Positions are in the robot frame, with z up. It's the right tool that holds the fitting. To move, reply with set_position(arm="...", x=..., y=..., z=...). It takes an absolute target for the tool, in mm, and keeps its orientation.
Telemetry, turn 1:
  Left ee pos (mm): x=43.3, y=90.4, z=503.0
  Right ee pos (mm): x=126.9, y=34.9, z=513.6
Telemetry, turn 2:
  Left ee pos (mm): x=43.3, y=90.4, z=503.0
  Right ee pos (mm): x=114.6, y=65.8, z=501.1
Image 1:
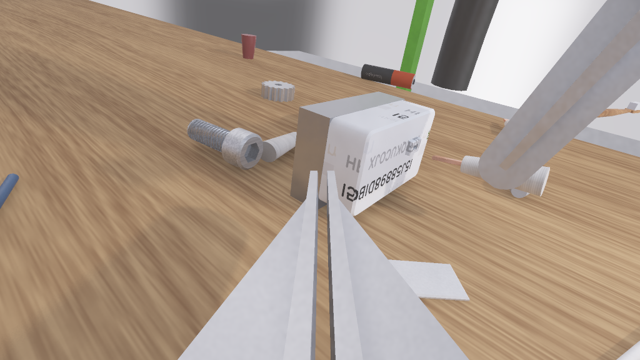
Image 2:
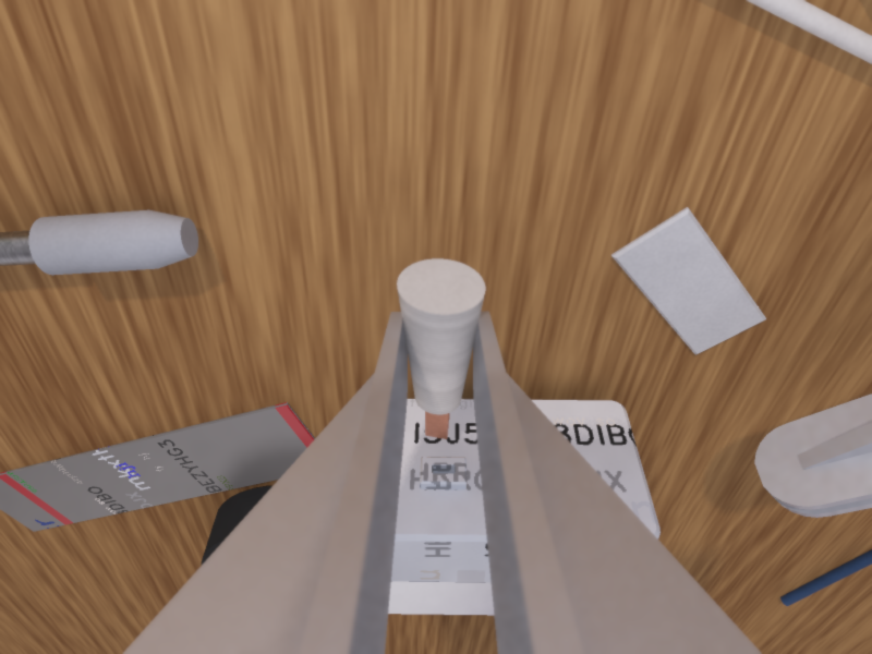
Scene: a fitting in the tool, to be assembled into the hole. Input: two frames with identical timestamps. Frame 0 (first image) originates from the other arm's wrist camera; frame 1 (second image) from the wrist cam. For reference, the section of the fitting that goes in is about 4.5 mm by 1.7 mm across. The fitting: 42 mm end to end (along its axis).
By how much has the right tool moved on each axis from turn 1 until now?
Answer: x=-12.3, y=30.9, z=-12.5
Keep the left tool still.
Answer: set_position(arm="left", x=43.3, y=90.4, z=503.0)
